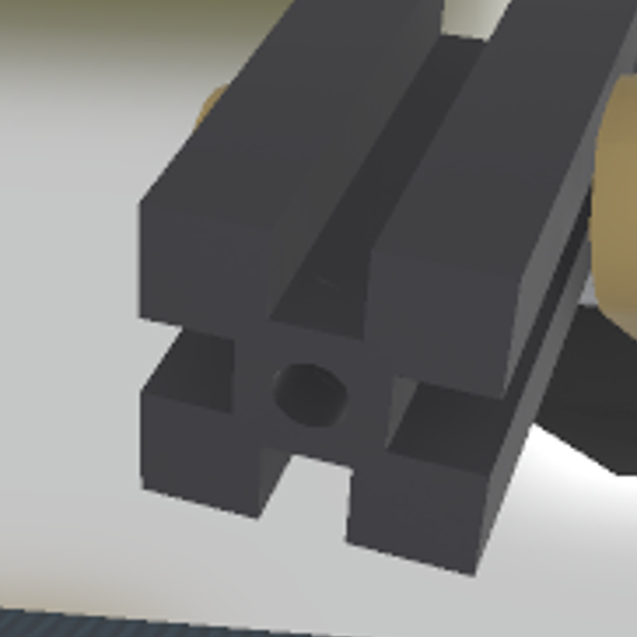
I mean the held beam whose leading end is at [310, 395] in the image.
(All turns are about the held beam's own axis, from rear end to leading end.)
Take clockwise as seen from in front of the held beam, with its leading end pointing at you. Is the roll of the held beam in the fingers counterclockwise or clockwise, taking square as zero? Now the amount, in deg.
clockwise, 11.3 degrees

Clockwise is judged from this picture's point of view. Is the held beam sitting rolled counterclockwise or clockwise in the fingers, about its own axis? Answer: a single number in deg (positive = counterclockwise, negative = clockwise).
-11.3

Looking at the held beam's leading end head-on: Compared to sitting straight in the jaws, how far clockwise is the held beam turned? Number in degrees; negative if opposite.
+11.3

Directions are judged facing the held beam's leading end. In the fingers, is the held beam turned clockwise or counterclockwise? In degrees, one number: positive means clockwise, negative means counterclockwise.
+11.3
